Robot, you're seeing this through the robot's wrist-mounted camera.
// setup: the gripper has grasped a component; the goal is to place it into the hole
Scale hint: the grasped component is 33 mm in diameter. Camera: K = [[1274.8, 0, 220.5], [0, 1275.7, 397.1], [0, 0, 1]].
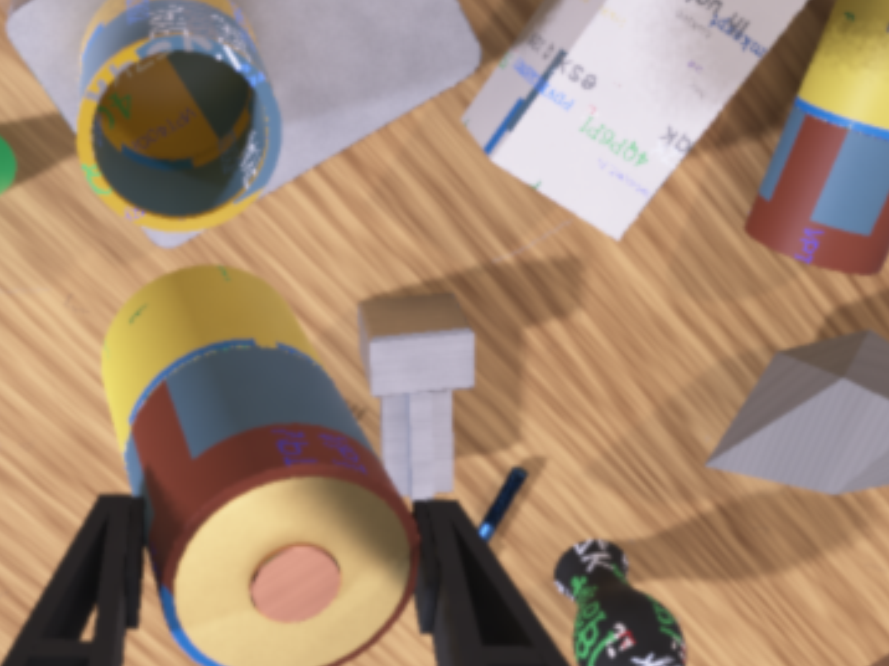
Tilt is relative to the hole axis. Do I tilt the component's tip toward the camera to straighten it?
Yes.
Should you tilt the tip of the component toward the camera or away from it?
toward
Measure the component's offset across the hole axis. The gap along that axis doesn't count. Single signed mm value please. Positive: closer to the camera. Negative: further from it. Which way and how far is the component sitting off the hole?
-16.8
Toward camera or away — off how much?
16.8 mm away from the camera.
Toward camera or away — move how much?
16.8 mm toward the camera.
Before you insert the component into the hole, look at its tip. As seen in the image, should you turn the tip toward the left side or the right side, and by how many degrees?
The right side, 7 degrees
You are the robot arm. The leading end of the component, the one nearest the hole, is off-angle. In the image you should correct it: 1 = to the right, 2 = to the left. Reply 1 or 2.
1
